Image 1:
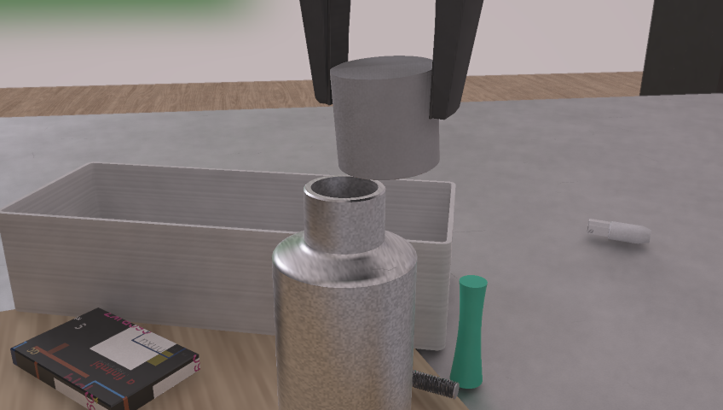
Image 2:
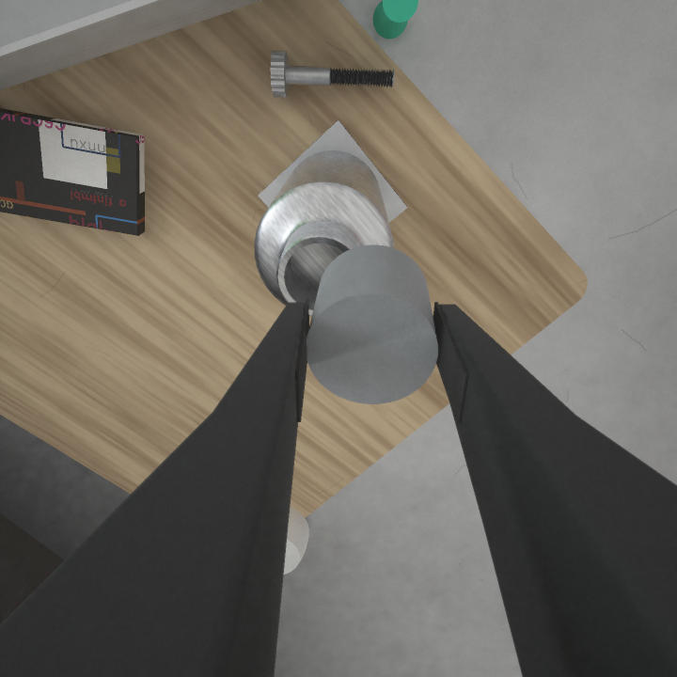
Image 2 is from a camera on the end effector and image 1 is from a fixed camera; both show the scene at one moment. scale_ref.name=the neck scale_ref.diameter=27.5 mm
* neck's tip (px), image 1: x=344, y=186
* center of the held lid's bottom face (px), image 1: x=388, y=161
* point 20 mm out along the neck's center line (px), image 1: x=344, y=127
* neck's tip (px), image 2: x=319, y=278
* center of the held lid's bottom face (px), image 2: x=372, y=296
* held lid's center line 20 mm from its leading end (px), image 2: x=371, y=331
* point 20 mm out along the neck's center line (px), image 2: x=315, y=303
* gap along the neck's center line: 11.1 mm
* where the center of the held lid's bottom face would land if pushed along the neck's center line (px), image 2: x=371, y=282
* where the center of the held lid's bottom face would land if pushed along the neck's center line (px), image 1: x=388, y=194
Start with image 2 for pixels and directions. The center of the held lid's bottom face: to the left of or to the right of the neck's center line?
right
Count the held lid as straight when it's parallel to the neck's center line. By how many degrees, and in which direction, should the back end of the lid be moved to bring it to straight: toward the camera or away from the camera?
5°, toward the camera
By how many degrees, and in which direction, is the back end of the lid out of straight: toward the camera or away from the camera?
5°, away from the camera
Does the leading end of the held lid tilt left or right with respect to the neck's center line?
right
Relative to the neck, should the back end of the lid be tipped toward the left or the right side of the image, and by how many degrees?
Toward the right side, 3 degrees
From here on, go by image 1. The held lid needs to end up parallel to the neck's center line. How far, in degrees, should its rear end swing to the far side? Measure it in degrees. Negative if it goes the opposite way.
3
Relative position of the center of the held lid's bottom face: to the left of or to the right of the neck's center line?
right
